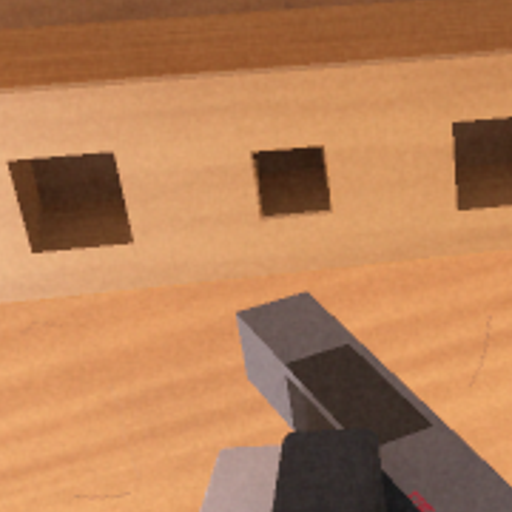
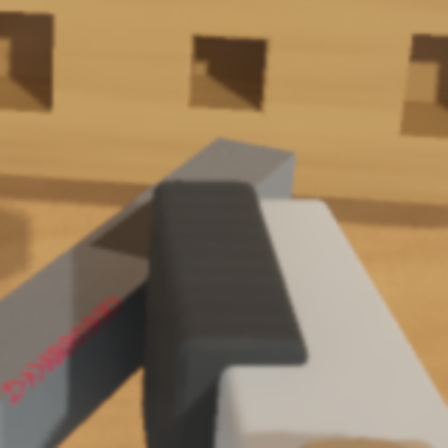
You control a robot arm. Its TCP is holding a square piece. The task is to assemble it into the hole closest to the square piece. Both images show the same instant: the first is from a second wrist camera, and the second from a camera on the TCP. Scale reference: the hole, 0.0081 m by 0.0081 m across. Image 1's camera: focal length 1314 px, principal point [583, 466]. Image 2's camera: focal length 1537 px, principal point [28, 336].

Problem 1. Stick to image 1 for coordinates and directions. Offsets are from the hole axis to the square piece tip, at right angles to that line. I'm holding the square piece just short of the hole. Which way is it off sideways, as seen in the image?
Left.

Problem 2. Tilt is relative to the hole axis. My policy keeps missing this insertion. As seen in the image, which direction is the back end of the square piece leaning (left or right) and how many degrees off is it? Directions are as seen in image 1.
Right, 20.8 degrees

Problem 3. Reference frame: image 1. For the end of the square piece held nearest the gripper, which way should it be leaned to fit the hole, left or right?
left

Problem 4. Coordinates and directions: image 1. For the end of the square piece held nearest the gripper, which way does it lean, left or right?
right
